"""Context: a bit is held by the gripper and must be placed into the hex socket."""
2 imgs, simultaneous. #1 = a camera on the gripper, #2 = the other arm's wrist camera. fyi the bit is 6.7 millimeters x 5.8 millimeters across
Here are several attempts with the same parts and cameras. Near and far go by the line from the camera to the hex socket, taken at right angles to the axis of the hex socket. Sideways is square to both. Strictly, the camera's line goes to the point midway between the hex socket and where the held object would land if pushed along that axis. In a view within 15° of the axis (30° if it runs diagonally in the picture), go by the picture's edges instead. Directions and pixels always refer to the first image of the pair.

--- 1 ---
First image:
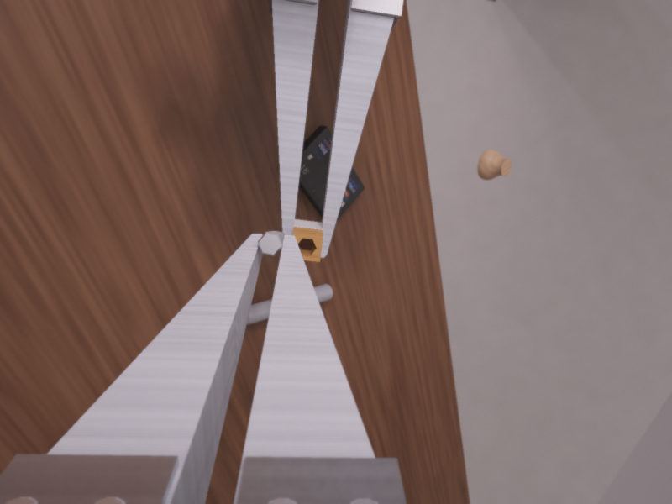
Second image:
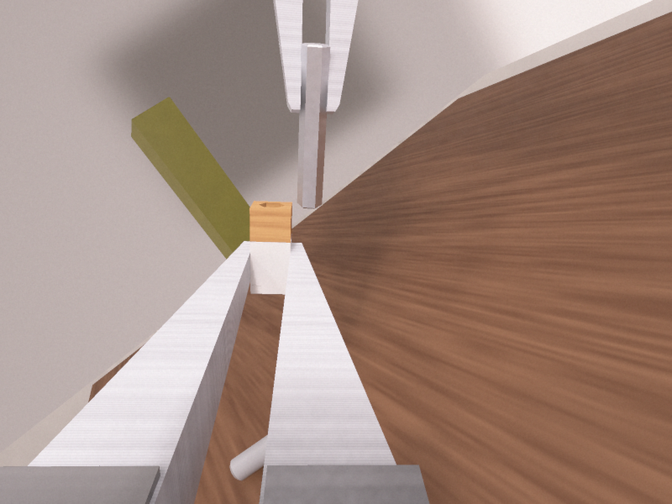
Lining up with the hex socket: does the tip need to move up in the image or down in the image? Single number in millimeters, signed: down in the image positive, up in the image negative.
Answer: 2.8
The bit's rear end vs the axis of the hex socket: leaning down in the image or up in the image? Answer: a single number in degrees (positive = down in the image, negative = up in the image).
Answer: -11
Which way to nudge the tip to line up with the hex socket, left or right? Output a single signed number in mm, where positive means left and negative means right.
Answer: -9.8
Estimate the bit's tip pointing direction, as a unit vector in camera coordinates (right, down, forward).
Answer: [-0.07, -0.05, 1.00]

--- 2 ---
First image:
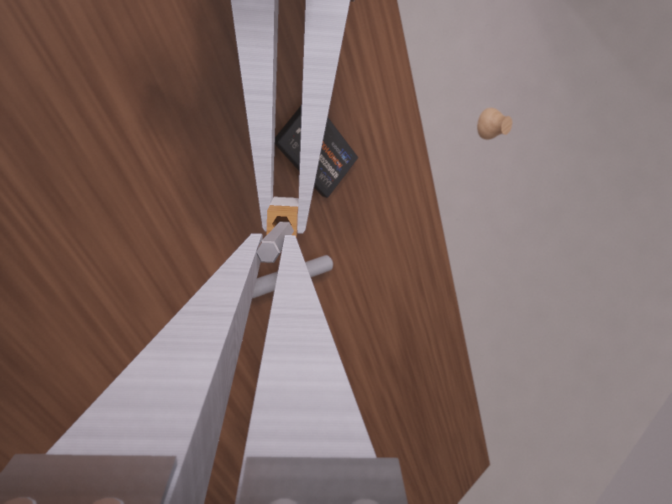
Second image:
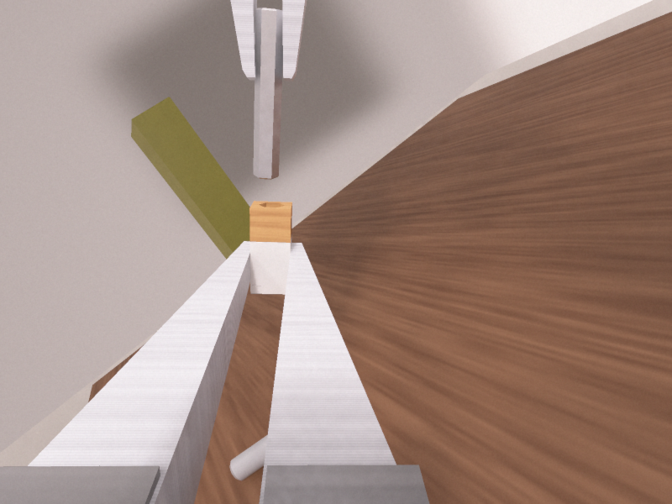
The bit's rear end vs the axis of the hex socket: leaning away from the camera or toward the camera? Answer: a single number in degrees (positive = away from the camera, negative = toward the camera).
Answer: -6
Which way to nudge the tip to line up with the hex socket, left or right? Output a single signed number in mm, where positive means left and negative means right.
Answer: 1.5
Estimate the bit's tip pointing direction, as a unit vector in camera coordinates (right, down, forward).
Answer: [0.00, -0.19, 0.98]

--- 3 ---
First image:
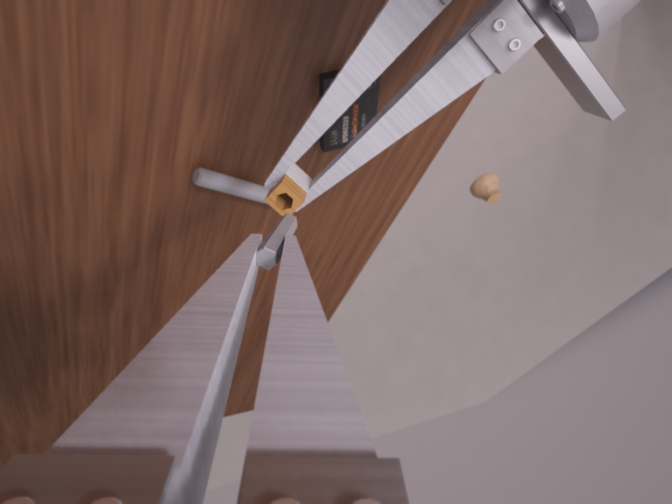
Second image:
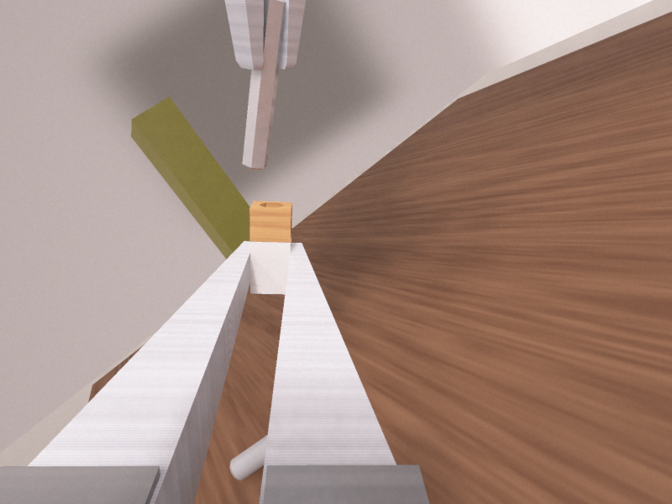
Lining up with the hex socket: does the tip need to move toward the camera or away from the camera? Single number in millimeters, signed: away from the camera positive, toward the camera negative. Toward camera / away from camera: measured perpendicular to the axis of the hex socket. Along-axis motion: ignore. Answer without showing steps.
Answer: -1.7
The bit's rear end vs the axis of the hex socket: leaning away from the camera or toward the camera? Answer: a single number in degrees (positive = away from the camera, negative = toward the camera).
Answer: -11
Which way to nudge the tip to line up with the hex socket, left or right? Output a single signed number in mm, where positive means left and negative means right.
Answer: 4.2
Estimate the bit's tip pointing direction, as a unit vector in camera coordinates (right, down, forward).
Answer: [0.06, -0.31, 0.95]

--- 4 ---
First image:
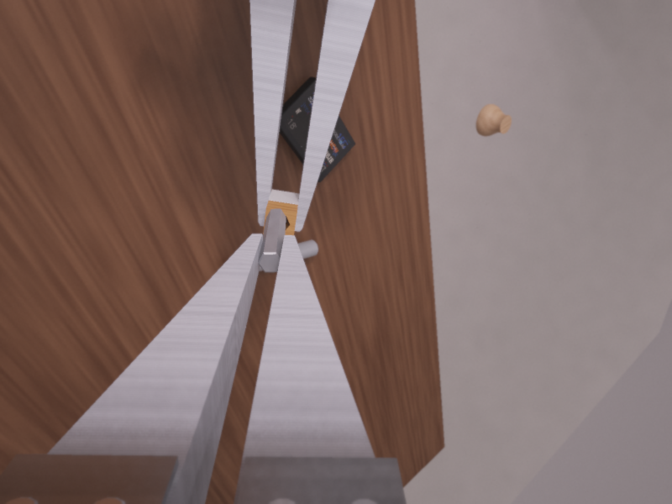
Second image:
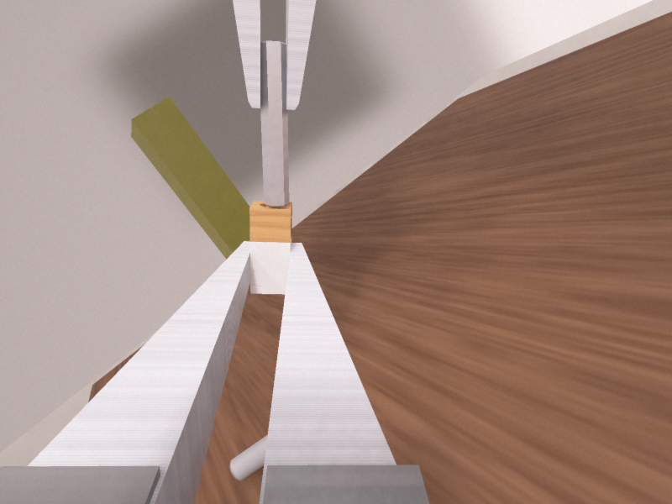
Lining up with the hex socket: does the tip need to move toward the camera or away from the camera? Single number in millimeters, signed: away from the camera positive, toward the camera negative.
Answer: 2.3
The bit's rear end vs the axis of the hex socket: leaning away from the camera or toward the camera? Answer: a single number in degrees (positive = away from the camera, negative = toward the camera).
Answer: -1
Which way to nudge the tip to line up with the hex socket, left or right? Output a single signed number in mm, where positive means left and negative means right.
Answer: -1.7
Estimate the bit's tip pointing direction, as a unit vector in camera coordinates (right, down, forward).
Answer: [-0.08, -0.38, 0.92]
